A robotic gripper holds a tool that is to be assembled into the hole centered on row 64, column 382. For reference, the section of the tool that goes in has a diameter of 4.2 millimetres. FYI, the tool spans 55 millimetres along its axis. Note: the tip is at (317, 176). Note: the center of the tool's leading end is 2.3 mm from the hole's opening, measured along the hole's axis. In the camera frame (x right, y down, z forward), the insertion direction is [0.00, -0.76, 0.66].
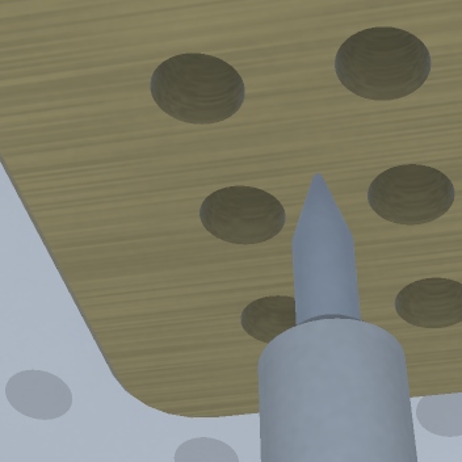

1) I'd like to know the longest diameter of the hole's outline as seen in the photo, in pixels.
96 px
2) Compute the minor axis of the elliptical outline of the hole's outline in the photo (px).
74 px
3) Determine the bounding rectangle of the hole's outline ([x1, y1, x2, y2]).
[334, 26, 431, 100]
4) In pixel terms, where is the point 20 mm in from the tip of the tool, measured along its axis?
(334, 404)
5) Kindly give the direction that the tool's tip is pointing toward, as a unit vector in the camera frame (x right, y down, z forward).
[-0.07, -0.75, 0.66]
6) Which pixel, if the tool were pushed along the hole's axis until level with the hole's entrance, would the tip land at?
(318, 154)
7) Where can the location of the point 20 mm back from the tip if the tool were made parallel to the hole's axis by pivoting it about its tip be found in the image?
(310, 406)
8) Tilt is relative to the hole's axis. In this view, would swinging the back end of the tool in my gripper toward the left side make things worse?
No
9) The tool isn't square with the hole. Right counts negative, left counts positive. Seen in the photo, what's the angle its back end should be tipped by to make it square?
4°
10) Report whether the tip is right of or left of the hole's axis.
left
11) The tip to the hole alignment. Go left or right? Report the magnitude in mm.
right, 4 mm
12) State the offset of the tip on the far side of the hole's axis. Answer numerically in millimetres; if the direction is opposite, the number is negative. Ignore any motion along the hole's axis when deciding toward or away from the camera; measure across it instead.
+9
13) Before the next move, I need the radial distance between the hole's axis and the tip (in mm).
10 mm
